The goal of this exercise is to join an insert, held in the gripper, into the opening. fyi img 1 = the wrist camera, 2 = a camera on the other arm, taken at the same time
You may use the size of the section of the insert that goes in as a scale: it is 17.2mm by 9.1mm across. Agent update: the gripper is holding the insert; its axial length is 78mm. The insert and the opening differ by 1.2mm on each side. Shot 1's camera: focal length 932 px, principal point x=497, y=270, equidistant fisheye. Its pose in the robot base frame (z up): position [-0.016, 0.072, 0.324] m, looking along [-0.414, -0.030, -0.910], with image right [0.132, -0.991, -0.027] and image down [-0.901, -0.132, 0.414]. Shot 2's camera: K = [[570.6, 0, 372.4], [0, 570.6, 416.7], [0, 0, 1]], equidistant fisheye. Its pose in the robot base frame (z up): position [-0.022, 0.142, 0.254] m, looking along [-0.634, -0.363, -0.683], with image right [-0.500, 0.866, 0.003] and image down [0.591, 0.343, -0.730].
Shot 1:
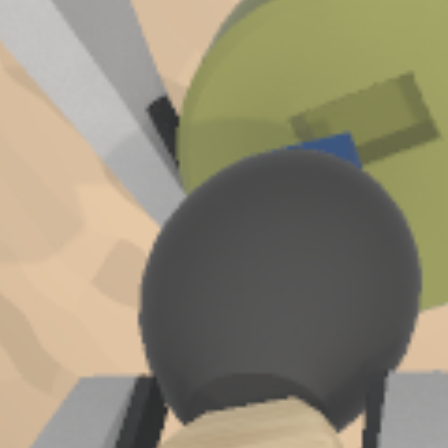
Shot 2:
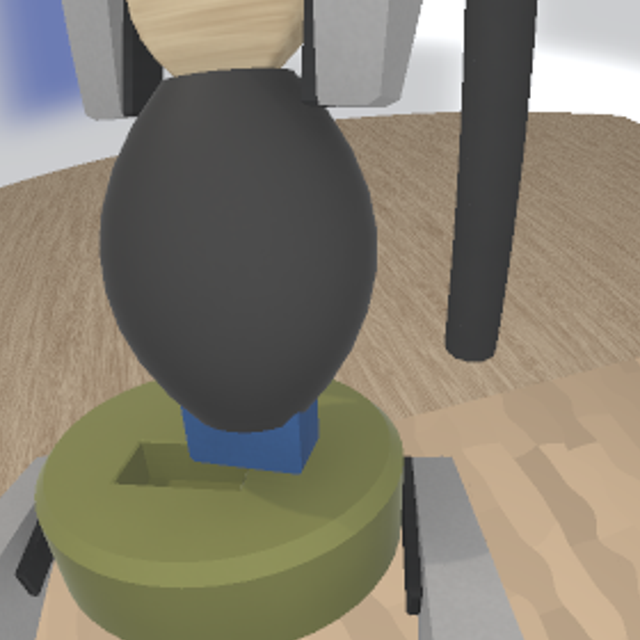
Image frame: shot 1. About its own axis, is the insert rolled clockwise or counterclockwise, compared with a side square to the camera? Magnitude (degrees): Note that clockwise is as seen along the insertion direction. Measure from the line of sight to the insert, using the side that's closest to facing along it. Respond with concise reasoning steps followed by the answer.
Across its tip, its midline runs from x=255, y=180 to x=356, y=156
Square to the camera, that would run from x=252, y=157 to x=357, y=180
So it's rolled about 29° counterclockwise
Answer: counterclockwise, 29 deg
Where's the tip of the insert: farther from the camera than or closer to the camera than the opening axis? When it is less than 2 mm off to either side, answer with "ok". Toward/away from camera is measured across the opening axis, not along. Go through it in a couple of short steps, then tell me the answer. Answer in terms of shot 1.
Shot 1: tip at x=305, y=168, opening at x=363, y=129
Shot 2: tip at x=255, y=451, opening at x=185, y=463
Let g be the gap along the axis, d the offset away from shot 1's camera, and s the offset to the right in shot 1
s ≈ -7.6 mm
In shot 1 it looks 6.9 mm out along the axis: 0.48 g + 0.88 d + 0.05 s = 6.9
In shot 2 it looks -0.4 mm out along the axis: 0.84 g + 0.28 d + 0.46 s = -0.4
Solving: g = 1.1 mm, d = 7.7 mm
Answer: farther
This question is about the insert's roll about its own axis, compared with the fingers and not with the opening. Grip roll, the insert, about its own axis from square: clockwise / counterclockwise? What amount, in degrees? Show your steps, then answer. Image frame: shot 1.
Across its tip, its midline runs from x=255, y=180 to x=356, y=156
Square in the fingers, that would run from x=252, y=172 to x=358, y=165
So it's rolled about 11° counterclockwise
Answer: counterclockwise, 11 deg
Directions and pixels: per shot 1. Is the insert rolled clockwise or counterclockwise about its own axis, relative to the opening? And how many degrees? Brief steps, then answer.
Across its tip, its midline runs from x=255, y=180 to x=356, y=156
Matched to the opening, that would run from x=258, y=186 to x=354, y=150
So it's rolled about 8° clockwise
Answer: clockwise, 8 deg
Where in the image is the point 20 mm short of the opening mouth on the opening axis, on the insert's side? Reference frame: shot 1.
x=354, y=202
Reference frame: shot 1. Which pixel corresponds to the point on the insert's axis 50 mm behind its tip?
x=258, y=407
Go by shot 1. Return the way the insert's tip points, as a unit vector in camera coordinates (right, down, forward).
[-0.06, -0.60, 0.80]
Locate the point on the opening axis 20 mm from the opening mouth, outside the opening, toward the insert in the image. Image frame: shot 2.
x=163, y=337
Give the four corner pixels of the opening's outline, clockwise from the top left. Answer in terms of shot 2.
x=141, y=440, x=256, y=444, x=238, y=489, x=113, y=482
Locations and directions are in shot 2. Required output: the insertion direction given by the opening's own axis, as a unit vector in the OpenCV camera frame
[0.00, 0.87, 0.49]
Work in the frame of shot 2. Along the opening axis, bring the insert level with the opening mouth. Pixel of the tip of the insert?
x=256, y=457
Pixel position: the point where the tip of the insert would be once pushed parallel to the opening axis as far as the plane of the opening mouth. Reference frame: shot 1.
x=306, y=165
